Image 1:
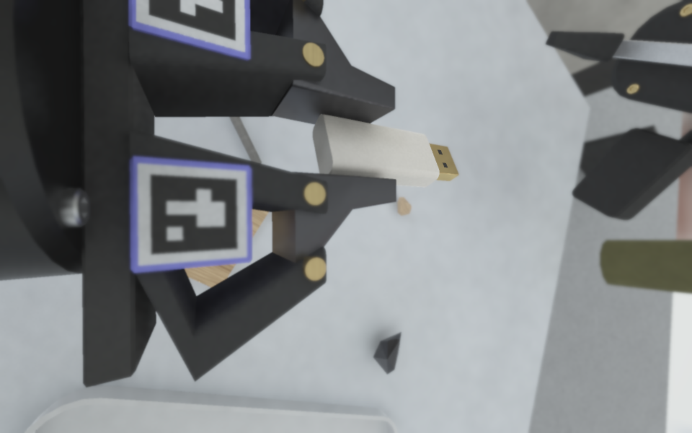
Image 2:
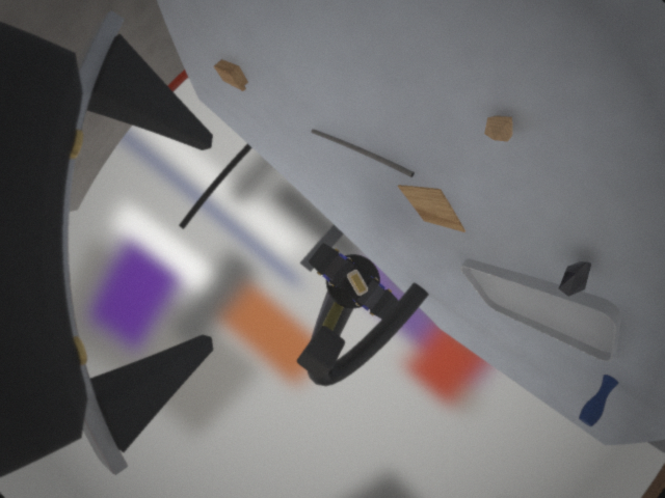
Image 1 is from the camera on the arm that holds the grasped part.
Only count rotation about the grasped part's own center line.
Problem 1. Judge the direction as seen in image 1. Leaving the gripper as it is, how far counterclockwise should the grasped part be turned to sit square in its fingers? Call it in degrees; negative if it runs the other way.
-23.2
